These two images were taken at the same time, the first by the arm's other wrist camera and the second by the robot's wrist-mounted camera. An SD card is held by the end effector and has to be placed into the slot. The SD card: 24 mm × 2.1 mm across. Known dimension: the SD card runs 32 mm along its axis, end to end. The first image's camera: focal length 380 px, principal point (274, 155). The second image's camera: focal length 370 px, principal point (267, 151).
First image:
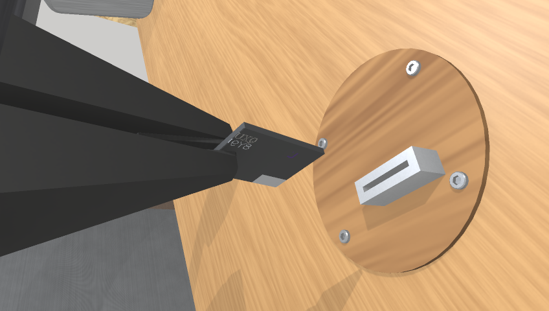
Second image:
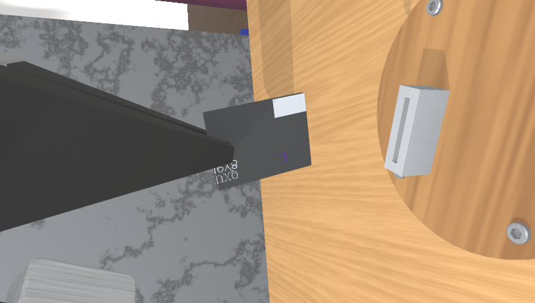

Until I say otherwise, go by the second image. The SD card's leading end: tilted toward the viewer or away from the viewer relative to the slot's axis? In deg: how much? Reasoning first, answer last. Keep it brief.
Leading end at (306, 129)
20 mm back along its center line: (248, 143)
If it were straight, that would be at (248, 130)
The difference has a component of 1.2 px away from the viewer
At about 1.13 px/mm, that's 1.2 / 1.13 = 1.1 mm
Its back end leans asin(1.1 / 20) = 3° that way, so its leading end points toward the viewer
=> 3° toward
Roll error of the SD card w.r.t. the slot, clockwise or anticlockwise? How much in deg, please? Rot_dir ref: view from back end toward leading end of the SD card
4° anticlockwise
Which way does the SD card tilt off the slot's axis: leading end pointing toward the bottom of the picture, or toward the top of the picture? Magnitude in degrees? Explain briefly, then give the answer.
Leading end at (306, 129)
20 mm back along its center line: (248, 143)
If it were straight, that would be at (248, 130)
The difference has a component of 12.8 px toward the bottom of the picture
At about 3.31 px/mm, that's 12.8 / 3.31 = 3.9 mm
Its back end leans asin(3.9 / 20) = 11° that way, so its leading end points toward the top of the picture
=> 11° up
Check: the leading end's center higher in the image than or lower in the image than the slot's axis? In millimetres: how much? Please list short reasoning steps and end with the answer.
Leading end at (306, 129), slot at (400, 131)
Gap along the axis ≈ 38.8 mm
Pushed straight in, it lands at (401, 127)
Its miss has a component of 3.4 px toward the top of the picture
Scale that way ≈ 2.76 px/mm
Offset = 3.4 / 2.76 = 1.2 mm
=> 1.2 mm higher
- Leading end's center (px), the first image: (298, 168)
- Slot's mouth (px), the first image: (384, 177)
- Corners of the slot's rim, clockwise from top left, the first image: (362, 186), (407, 159), (409, 165), (364, 192)
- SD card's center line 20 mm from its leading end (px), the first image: (252, 156)
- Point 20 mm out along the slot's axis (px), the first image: (344, 172)
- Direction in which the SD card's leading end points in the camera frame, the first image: [0.75, 0.21, 0.63]
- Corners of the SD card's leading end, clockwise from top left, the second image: (301, 92), (305, 92), (311, 165), (308, 163)
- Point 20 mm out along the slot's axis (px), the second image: (355, 132)
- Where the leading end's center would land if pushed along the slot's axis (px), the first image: (382, 178)
